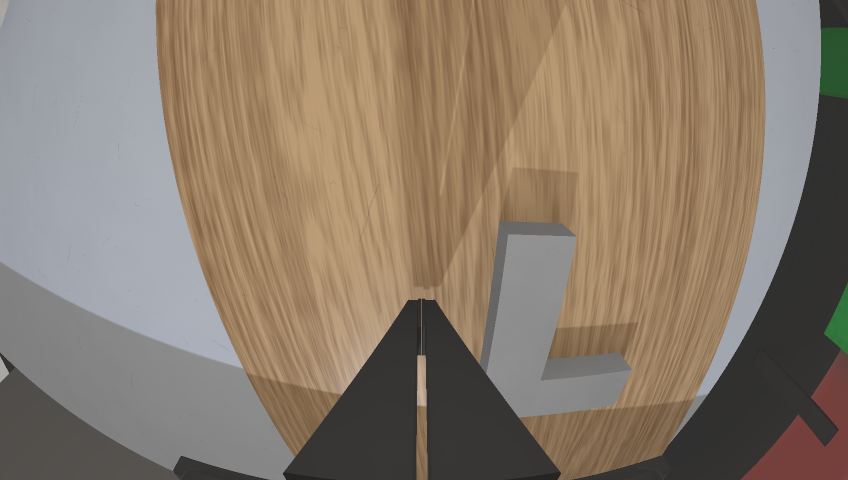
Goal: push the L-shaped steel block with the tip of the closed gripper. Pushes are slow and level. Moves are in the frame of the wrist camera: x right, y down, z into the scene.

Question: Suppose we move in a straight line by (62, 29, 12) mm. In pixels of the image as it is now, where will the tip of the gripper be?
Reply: (550, 361)

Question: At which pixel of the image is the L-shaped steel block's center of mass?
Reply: (541, 354)

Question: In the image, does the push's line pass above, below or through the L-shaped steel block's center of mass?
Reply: Through it

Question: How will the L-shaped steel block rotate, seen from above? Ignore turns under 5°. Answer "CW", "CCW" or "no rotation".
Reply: no rotation

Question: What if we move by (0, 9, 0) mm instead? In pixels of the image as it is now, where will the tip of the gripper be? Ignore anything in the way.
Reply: (421, 333)

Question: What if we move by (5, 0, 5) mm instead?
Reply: (433, 310)

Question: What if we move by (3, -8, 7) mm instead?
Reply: (429, 292)

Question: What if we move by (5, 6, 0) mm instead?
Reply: (433, 326)
